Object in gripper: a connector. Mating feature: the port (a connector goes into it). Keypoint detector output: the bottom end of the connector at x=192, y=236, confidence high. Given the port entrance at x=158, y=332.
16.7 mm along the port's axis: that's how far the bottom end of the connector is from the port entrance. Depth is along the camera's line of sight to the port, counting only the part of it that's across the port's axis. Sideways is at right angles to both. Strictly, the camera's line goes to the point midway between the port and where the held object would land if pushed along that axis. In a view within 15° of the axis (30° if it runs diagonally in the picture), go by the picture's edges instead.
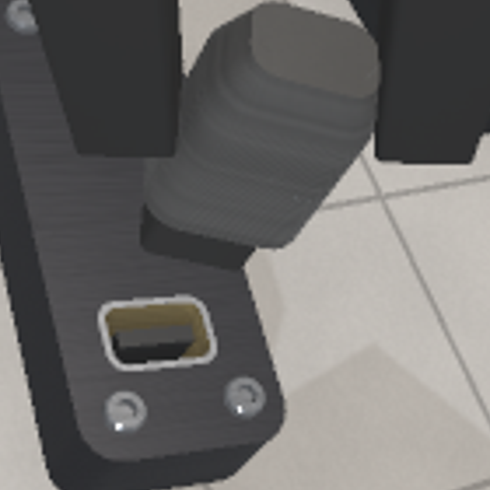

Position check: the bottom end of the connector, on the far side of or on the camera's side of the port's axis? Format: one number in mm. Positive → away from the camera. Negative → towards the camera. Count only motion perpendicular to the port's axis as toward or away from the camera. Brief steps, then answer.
Tip at x=192, y=236, port at x=158, y=332
Gap along the axis ≈ 16.7 mm
Pushed straight in, it lands at x=142, y=305
Its miss has a component of 13.0 px away from the camera
Scale that way ≈ 7.08 px/mm
Offset = 13.0 / 7.08 = 1.8 mm
Final answer: 1.8
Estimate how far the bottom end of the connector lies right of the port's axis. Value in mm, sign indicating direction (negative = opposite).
-3.4
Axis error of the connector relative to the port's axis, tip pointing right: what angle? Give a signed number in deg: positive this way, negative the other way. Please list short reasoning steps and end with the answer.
Tip at x=192, y=236
30 mm back along its center line: x=295, y=79
If it were straight, that would be at x=305, y=80
The difference has a component of 8.7 px left
At about 10.52 px/mm, that's 8.7 / 10.52 = 0.8 mm
Its upper end leans asin(0.8 / 30) = 2° that way, so its tip points right
Final answer: 2
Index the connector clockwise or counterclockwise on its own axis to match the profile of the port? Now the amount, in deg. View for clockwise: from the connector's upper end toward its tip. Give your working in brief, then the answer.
Across its tip, its midline runs from x=140, y=224 to x=244, y=247
Matched to the port, that would run from x=141, y=240 to x=242, y=232
So it's rolled about 19° clockwise
Final answer: 19 degrees counterclockwise
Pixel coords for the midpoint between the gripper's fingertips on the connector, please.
x=276, y=107
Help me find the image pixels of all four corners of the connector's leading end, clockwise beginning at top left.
x=142, y=197, x=245, y=221, x=243, y=274, x=137, y=252
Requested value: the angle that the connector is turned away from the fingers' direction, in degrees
21
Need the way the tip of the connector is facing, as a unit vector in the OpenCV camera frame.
[-0.39, 0.54, 0.75]
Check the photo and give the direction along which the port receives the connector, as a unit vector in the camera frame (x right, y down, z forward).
[-0.42, 0.53, 0.73]
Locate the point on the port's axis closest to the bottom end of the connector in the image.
x=210, y=265
